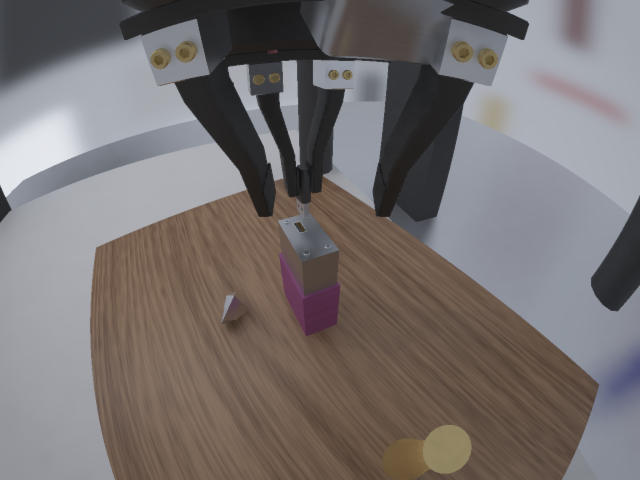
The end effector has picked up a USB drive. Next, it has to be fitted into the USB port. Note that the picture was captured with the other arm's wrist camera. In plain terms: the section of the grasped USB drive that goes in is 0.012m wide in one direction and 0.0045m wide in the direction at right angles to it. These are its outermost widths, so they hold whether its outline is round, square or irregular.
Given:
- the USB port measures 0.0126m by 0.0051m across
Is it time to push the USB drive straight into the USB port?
No. Turn the USB drive 4° clockwise, as seen from its top. Move the USB drive 2.9 mm left and 3.8 mm toward the camera. Then guide it straight in.

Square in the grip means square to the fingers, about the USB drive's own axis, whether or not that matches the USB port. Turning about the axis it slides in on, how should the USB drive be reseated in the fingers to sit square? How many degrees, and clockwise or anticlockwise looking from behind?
11 degrees clockwise

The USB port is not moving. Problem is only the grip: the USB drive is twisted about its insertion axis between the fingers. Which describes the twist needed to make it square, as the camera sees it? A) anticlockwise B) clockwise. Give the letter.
B

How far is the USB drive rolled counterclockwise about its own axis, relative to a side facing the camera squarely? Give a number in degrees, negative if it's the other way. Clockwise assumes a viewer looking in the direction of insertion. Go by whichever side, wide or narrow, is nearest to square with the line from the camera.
25

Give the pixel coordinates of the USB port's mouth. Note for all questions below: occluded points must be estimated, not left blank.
(299, 227)

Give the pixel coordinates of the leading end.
(303, 213)

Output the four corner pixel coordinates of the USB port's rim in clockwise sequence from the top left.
(293, 223), (299, 221), (306, 231), (299, 232)

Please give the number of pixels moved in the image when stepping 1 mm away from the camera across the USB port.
0.8

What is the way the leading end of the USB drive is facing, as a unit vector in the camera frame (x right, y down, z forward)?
[-0.02, 0.80, 0.60]

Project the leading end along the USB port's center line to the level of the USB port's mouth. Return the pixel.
(303, 223)

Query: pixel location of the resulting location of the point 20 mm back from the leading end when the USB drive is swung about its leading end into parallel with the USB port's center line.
(302, 189)
